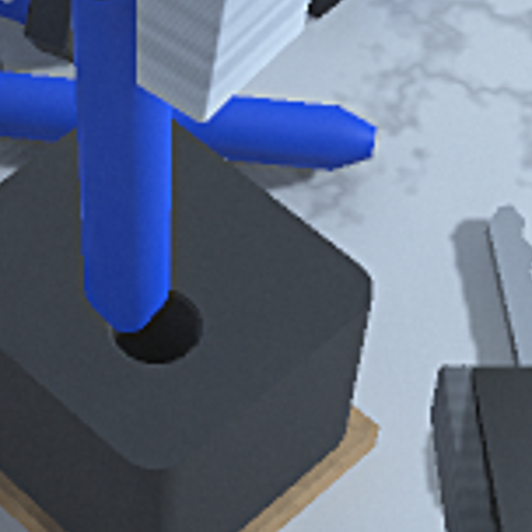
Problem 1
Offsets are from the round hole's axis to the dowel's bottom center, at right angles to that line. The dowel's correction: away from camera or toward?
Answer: Away from the camera.

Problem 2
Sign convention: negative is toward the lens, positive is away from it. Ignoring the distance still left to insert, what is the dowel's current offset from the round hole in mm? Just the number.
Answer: -4.9

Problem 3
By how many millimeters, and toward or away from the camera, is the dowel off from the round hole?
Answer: 4.9 mm toward the camera.

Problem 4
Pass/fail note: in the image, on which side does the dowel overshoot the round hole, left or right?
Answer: Left

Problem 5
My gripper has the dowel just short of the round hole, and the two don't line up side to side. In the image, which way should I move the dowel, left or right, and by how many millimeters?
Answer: Right, 3.5 mm
